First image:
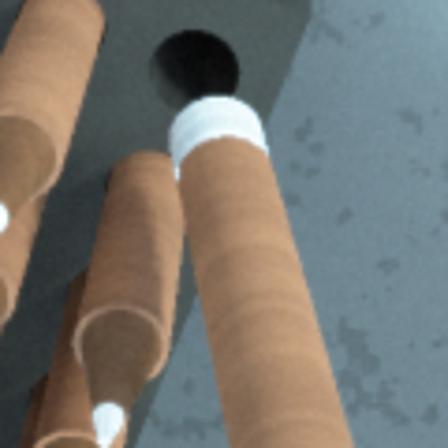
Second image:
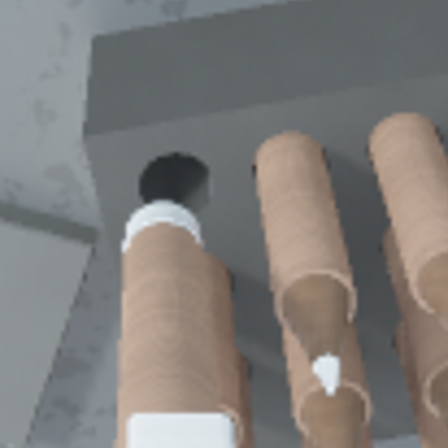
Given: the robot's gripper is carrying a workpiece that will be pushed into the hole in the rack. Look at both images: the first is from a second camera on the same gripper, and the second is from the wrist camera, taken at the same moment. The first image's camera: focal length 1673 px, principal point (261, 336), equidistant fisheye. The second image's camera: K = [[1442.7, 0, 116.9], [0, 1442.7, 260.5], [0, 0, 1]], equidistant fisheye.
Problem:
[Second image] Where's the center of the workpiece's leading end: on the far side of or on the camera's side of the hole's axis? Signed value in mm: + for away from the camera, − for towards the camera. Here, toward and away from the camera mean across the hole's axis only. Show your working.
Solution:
The second image: leading end at (162, 236), hole at (176, 186)
The first image: leading end at (214, 133), hole at (194, 72)
Let g be the gap along the axis, d the offset away from the second image's camera, and s the offset to the right in the second image
s ≈ -2.0 mm
In the second image it looks 6.5 mm out along the axis: 0.47 g + 0.88 d + 0.01 s = 6.5
In the first image it looks 6.2 mm out along the axis: 0.37 g - 0.34 d + 0.86 s = 6.2
Solving: g = 18.9 mm, d = -2.7 mm
=> -2.7

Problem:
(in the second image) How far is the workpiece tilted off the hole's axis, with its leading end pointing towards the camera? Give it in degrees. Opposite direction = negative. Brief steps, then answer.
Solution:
If it were straight, the workpiece would be seen about 30° from end-on
It's seen about 19° from end-on
Its tail end leans 30 - 19 = 11° towards the camera, so its leading end points away from the camera
=> -11
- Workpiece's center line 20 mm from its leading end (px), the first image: (238, 232)
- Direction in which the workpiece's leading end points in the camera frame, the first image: [-0.14, -0.59, 0.79]
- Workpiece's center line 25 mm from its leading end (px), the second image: (165, 304)
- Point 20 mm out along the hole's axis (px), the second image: (178, 256)
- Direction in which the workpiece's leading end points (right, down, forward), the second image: [0.02, -0.34, 0.94]
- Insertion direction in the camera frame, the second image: [0.02, -0.51, 0.86]
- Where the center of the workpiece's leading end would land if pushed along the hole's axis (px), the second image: (161, 171)
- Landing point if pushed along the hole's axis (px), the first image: (221, 69)

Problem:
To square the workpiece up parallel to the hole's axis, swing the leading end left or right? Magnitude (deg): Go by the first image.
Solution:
10° right

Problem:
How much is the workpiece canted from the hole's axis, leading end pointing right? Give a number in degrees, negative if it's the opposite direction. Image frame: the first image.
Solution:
-10
